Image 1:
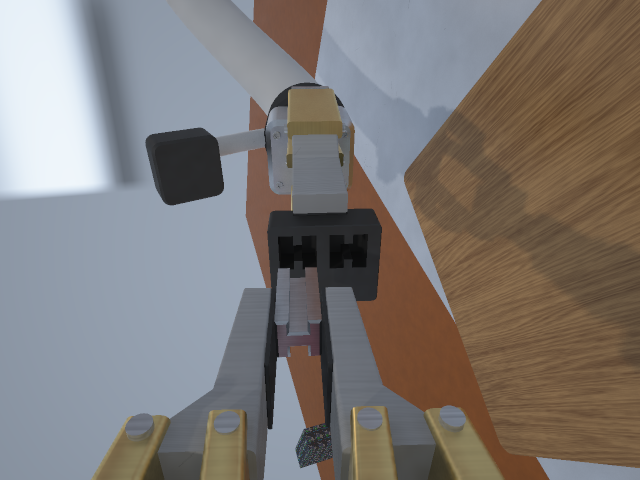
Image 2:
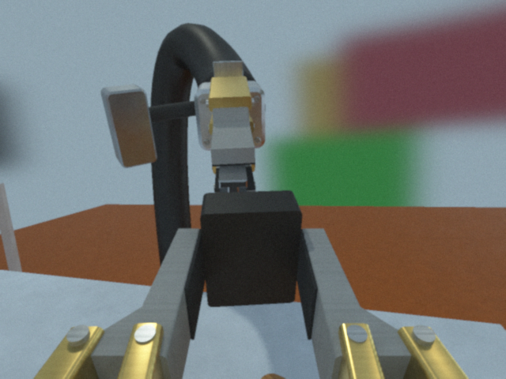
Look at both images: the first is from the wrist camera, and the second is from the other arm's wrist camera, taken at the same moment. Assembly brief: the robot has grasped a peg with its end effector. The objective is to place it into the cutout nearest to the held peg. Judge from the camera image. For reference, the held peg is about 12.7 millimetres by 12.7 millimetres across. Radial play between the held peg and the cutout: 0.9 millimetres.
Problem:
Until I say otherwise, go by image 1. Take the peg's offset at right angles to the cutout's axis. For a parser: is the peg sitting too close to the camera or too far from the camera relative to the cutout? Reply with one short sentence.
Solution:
It is too far from the camera.

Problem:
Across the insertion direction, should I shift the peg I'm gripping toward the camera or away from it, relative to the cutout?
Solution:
I should shift it toward the camera.

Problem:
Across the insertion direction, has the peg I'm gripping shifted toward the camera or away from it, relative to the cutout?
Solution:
It has shifted away from the camera.
